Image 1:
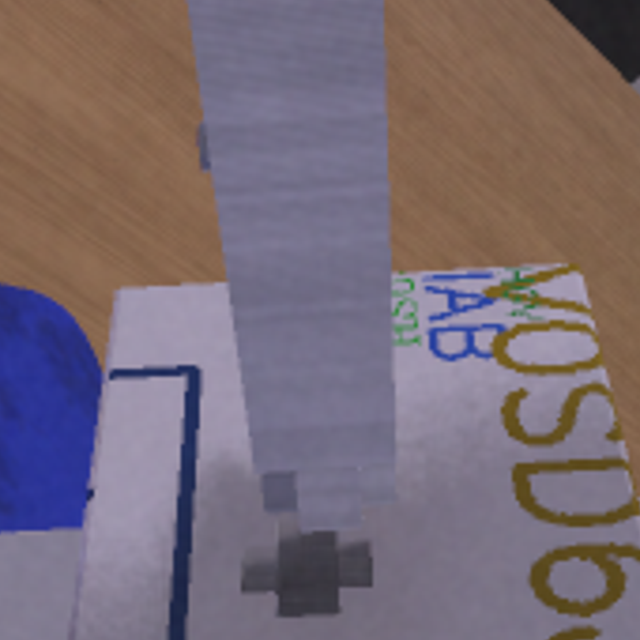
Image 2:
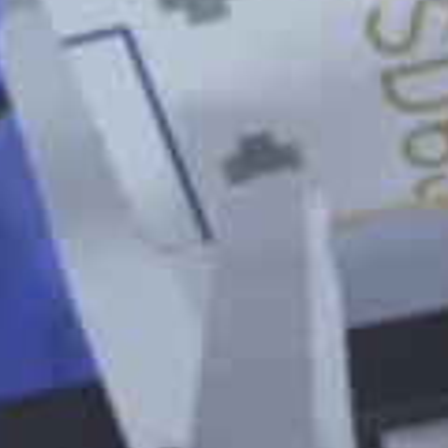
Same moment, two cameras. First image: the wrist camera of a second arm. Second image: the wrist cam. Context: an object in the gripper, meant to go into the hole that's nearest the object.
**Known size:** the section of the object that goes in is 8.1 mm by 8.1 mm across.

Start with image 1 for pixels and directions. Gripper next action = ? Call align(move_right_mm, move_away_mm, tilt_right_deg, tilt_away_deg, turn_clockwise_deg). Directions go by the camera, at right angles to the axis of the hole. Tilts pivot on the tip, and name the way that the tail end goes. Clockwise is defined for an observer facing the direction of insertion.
align(-1.8, 0.0, 1, -7, 1)
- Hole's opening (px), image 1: [306, 566]
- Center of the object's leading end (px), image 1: [330, 491]
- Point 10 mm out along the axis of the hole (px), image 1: [297, 448]
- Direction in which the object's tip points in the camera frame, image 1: [0.07, 0.91, 0.40]
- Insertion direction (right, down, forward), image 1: [0.05, 0.86, 0.51]
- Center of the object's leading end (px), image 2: [281, 202]
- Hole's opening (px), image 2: [262, 164]
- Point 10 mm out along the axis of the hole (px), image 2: [265, 233]
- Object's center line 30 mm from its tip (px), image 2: [278, 419]
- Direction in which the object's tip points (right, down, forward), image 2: [0.02, -0.49, 0.87]
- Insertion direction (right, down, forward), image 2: [-0.03, -0.59, 0.81]
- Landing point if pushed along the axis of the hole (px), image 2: [279, 160]
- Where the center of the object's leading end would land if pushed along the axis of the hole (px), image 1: [334, 563]
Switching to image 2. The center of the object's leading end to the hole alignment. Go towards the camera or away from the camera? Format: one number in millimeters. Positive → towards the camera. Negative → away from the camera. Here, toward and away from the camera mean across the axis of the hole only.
0
